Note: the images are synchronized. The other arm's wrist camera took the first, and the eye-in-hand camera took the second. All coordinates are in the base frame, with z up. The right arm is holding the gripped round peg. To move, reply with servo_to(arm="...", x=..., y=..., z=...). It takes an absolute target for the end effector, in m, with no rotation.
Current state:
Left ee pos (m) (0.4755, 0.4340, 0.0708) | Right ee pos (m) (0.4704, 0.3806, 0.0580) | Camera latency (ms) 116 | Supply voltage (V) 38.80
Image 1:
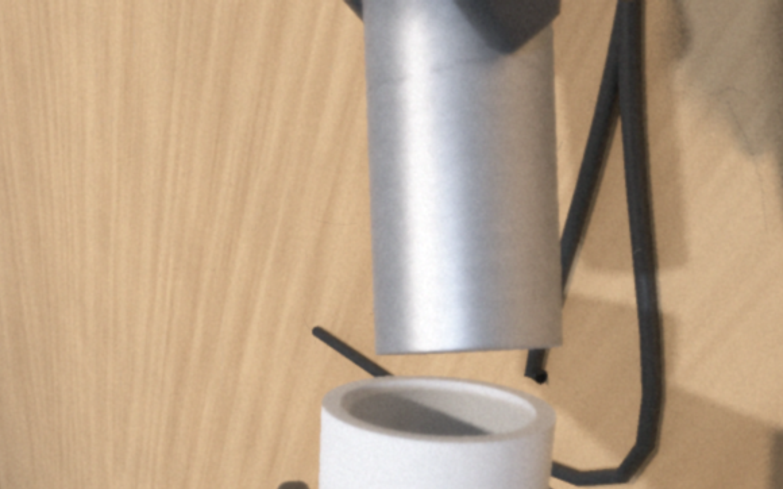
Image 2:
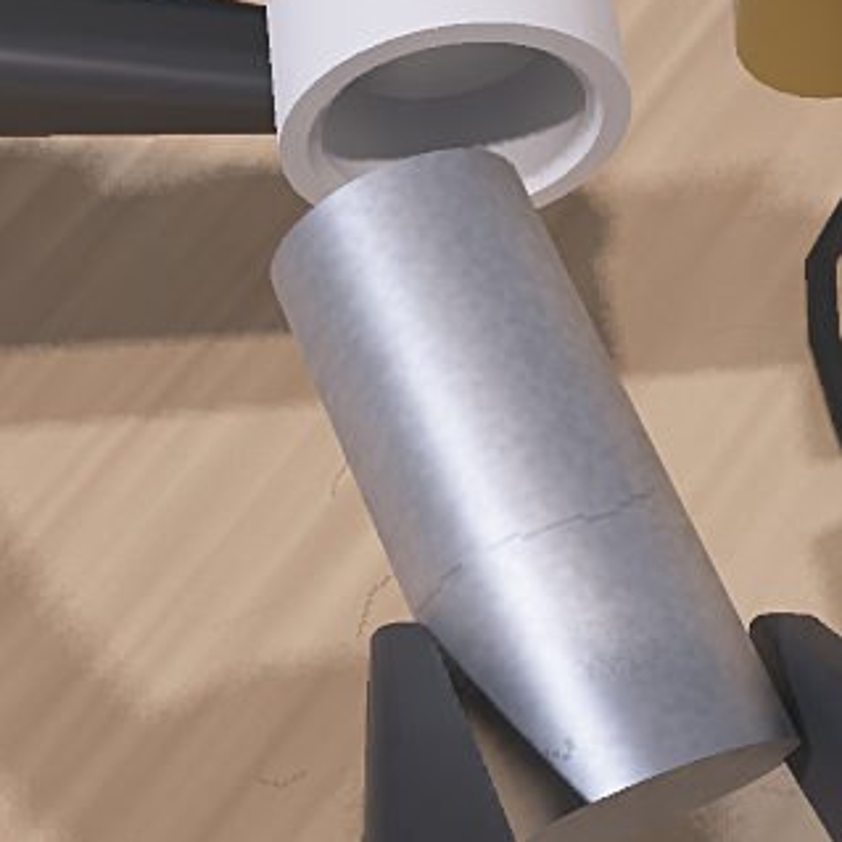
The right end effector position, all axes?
(0.4704, 0.3806, 0.0580)
